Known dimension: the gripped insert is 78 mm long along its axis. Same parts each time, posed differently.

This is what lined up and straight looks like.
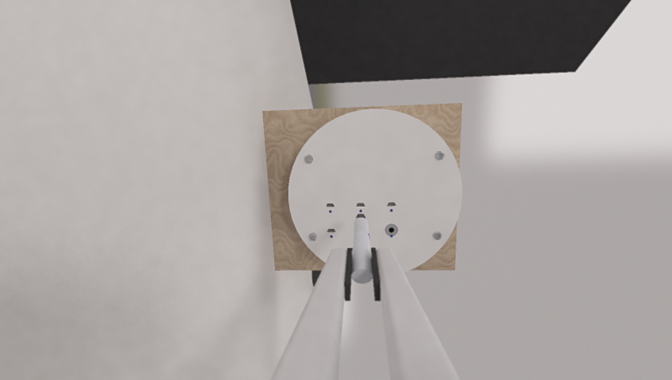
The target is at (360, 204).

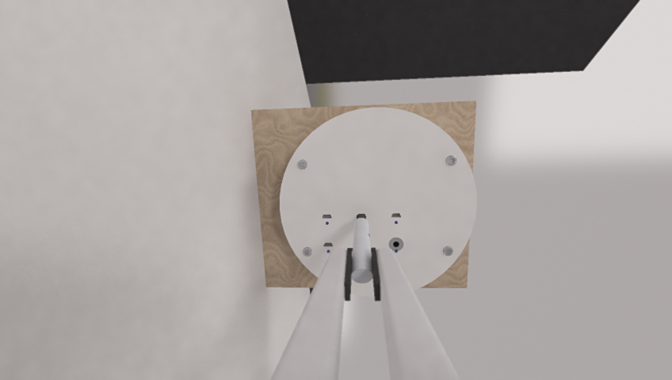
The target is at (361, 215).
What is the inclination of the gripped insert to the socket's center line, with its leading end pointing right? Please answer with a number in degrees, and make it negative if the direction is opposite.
0

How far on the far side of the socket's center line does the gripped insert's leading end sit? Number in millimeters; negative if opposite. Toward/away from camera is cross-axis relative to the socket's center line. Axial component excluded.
0.0

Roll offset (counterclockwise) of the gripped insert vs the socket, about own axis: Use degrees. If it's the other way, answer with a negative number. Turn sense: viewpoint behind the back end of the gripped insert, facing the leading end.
0

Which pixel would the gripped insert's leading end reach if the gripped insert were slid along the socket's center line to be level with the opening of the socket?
(361, 215)

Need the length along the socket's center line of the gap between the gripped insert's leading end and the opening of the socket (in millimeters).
0.2 mm

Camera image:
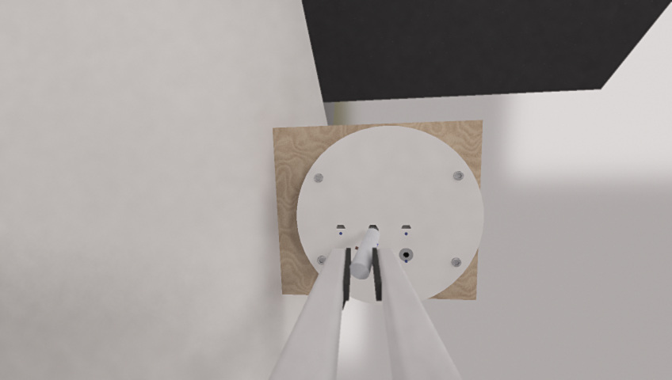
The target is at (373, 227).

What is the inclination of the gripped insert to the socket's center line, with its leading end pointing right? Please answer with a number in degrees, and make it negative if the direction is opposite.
4

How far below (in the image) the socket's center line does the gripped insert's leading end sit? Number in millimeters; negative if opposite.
-2.0

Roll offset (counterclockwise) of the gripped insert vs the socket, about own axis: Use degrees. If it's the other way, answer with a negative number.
-23

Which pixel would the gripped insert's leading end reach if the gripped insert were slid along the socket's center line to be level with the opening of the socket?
(375, 223)

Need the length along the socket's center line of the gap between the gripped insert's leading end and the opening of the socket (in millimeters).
11.6 mm

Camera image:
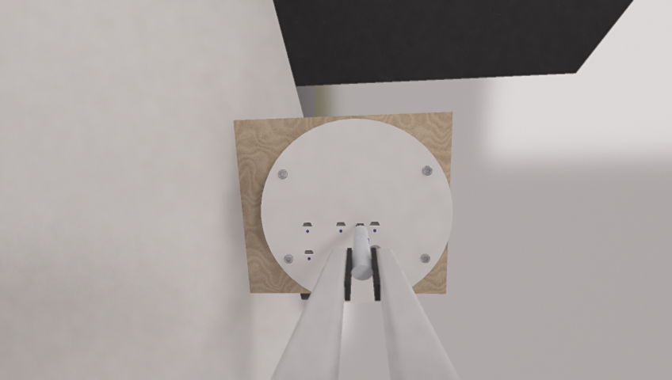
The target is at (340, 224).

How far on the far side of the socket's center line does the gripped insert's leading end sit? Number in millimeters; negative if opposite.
-1.6

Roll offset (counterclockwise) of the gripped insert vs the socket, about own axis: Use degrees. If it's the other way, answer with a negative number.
0

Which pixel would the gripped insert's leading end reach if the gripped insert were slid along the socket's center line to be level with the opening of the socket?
(360, 223)

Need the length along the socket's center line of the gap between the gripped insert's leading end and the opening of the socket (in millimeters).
3.0 mm

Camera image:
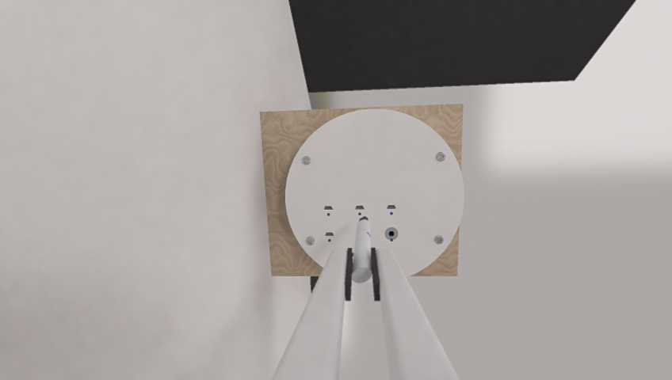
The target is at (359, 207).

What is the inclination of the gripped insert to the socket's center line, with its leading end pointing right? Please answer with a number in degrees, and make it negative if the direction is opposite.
1

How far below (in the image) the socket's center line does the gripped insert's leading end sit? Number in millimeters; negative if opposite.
2.4

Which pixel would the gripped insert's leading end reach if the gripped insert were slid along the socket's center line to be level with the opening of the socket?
(362, 211)

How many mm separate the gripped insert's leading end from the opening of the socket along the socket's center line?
Hard to tell from nearly end-on: probably 10 to 32 mm. A look from the side would settle it.

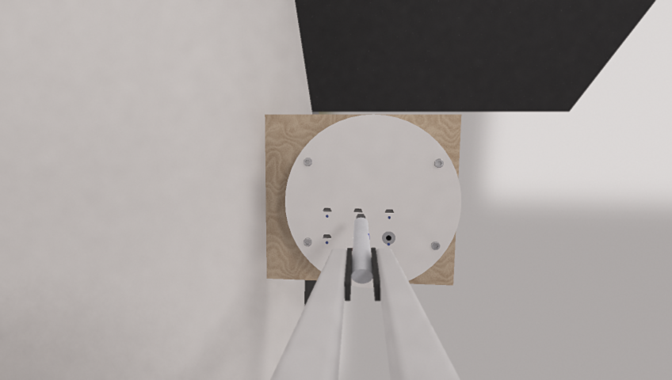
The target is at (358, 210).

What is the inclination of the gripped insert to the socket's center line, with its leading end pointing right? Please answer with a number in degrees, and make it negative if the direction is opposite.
0

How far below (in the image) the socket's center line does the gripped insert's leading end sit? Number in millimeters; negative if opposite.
-0.5

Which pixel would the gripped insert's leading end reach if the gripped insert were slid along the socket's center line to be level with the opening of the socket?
(360, 209)

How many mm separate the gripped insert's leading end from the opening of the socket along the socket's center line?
Hard to tell from nearly end-on: probably 13 to 35 mm. A look from the side would settle it.

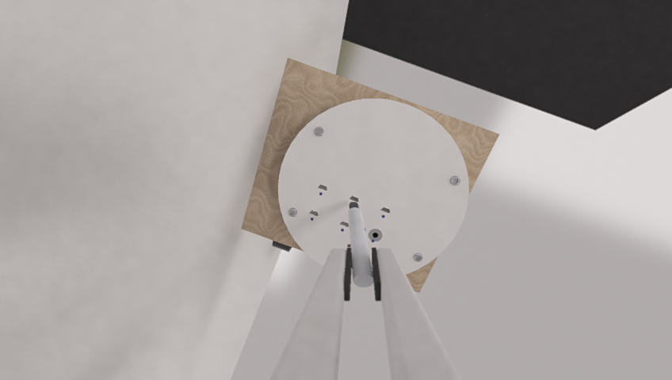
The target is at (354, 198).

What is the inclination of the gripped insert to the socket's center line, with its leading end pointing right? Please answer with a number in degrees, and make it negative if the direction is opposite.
-5

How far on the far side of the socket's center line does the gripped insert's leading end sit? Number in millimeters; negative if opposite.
0.0

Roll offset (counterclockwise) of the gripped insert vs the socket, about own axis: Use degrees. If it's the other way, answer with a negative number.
13

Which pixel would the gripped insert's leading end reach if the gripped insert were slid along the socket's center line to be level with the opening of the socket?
(354, 199)

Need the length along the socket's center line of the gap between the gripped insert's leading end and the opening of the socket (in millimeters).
8.5 mm

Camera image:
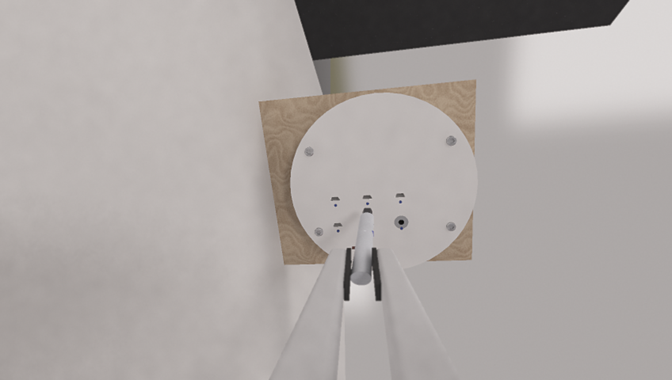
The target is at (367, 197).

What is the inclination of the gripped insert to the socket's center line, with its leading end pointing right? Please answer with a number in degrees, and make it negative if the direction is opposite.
1

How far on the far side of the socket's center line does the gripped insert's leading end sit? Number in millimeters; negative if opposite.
2.9

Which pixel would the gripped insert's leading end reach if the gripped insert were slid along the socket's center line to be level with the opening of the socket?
(368, 201)

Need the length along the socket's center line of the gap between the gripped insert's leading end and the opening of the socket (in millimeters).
14.7 mm
